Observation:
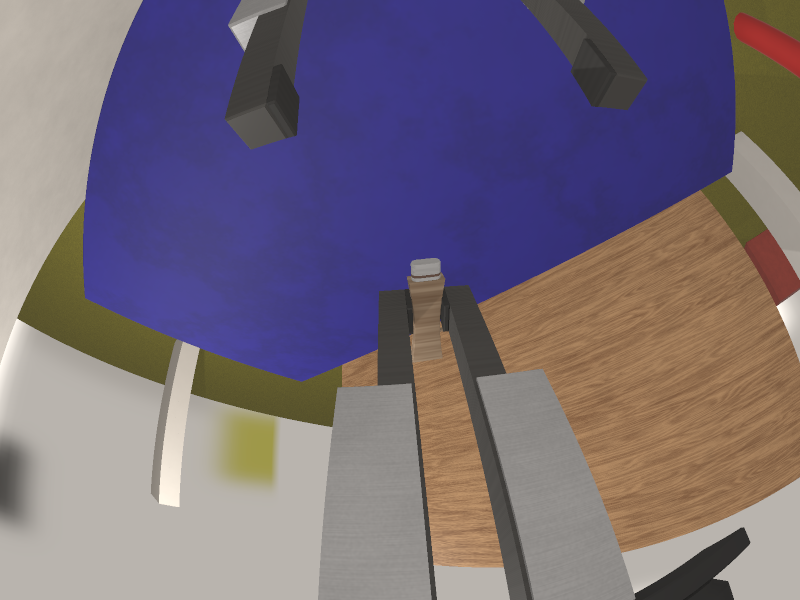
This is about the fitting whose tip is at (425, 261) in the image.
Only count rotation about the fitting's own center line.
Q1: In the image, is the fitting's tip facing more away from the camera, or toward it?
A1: toward
